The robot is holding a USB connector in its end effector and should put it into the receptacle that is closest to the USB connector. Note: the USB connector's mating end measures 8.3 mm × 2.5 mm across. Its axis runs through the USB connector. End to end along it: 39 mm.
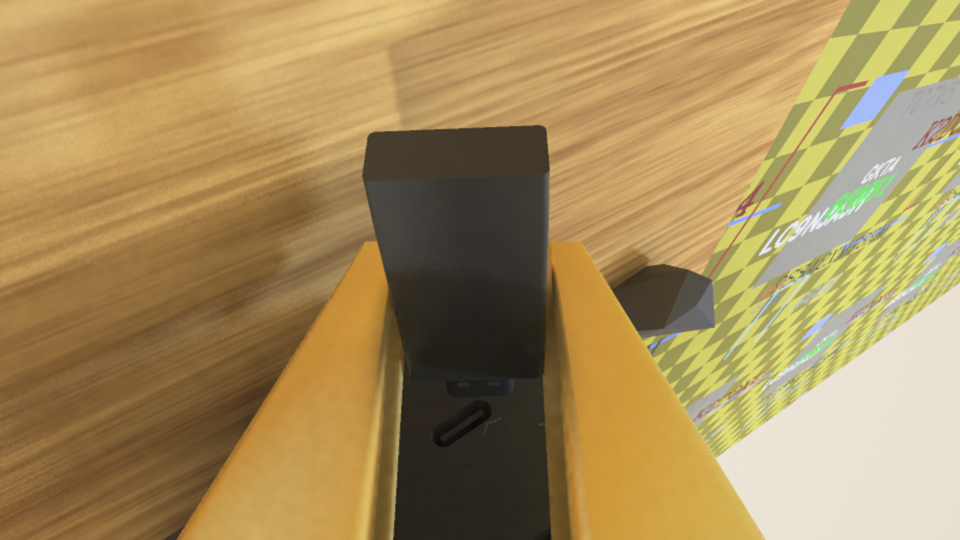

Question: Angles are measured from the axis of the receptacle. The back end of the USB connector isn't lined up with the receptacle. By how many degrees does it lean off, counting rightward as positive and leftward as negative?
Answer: -3°
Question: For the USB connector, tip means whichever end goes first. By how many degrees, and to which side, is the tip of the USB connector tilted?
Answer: 3° to the right
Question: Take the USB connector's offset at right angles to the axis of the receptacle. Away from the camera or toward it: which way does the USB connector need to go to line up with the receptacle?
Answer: toward
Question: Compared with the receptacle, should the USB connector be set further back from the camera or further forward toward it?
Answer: Further forward
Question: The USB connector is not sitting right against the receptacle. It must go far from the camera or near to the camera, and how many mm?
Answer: Near to the camera, by 1.0 mm.
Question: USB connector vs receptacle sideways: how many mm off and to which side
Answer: 2.4 mm, right
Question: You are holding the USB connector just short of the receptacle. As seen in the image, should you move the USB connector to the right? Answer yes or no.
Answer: No
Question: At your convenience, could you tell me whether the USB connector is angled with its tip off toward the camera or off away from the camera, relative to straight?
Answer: Toward
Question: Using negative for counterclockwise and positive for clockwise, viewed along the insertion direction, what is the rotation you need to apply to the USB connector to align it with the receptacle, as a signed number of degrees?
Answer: -36°
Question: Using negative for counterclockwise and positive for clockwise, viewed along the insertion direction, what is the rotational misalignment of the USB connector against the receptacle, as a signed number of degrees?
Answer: +36°
